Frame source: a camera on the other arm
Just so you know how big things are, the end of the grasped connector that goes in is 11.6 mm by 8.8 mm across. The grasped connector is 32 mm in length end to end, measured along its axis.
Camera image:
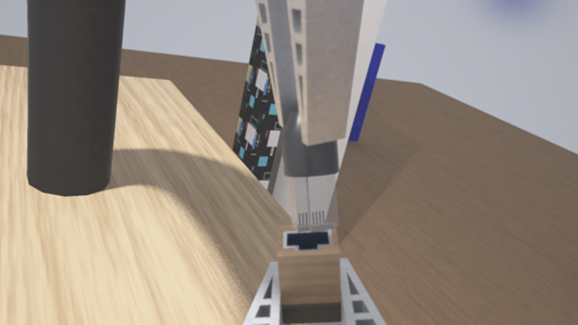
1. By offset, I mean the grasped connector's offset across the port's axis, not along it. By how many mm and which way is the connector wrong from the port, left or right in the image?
2 mm right
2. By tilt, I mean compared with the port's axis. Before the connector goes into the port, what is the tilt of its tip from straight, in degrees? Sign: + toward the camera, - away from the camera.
+20°
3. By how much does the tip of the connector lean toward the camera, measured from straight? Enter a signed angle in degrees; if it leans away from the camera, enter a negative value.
20°
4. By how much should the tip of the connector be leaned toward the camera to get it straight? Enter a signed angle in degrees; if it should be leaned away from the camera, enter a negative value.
-20°
